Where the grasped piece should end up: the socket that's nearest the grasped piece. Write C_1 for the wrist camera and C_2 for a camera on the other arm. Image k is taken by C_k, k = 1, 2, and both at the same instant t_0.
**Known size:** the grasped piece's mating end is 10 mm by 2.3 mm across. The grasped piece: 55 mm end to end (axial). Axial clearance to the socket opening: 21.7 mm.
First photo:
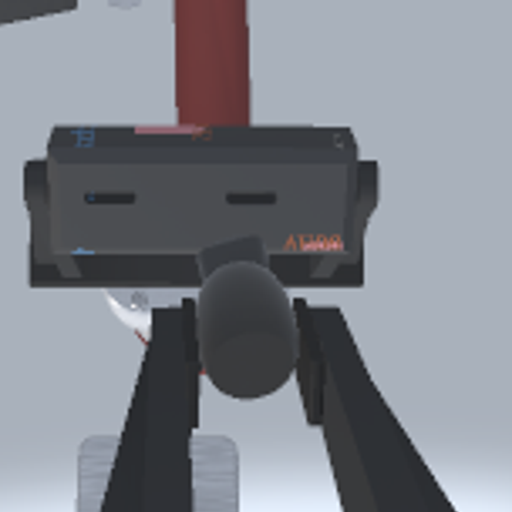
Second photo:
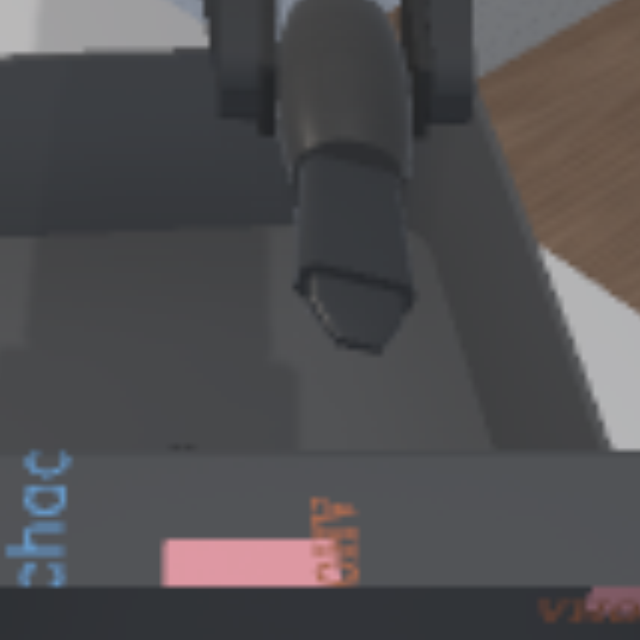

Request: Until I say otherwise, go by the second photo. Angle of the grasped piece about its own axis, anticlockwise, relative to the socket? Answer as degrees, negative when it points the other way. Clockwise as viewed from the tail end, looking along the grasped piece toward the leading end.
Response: 16
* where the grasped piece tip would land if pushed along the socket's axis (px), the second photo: [370, 526]
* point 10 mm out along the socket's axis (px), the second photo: [421, 436]
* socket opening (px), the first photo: [251, 198]
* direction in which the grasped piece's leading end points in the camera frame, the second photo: [-0.02, 0.77, -0.63]
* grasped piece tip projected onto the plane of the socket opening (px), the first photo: [225, 195]

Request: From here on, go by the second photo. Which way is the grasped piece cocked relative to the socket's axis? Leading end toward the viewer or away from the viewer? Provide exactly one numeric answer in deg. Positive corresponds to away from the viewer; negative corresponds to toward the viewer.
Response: -6

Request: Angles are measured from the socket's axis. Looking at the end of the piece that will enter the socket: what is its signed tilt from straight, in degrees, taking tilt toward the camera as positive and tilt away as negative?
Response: 6°

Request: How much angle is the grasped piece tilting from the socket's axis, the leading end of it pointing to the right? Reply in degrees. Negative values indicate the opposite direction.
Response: 0

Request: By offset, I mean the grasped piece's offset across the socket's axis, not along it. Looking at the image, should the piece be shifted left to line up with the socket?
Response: No

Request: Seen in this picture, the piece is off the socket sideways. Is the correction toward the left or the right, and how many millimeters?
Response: Toward the right, 5 mm
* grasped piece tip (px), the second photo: [358, 346]
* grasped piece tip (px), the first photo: [229, 240]
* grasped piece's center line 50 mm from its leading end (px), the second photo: [340, 49]
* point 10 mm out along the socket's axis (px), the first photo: [254, 218]

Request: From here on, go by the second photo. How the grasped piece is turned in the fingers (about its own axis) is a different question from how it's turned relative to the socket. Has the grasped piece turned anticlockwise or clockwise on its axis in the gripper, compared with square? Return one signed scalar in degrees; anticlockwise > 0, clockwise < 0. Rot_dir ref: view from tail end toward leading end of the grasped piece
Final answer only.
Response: 16
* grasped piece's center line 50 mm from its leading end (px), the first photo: [249, 351]

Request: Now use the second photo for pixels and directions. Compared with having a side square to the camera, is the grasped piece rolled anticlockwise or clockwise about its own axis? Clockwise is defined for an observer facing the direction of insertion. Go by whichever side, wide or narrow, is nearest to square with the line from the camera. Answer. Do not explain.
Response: anticlockwise
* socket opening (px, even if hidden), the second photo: [429, 523]
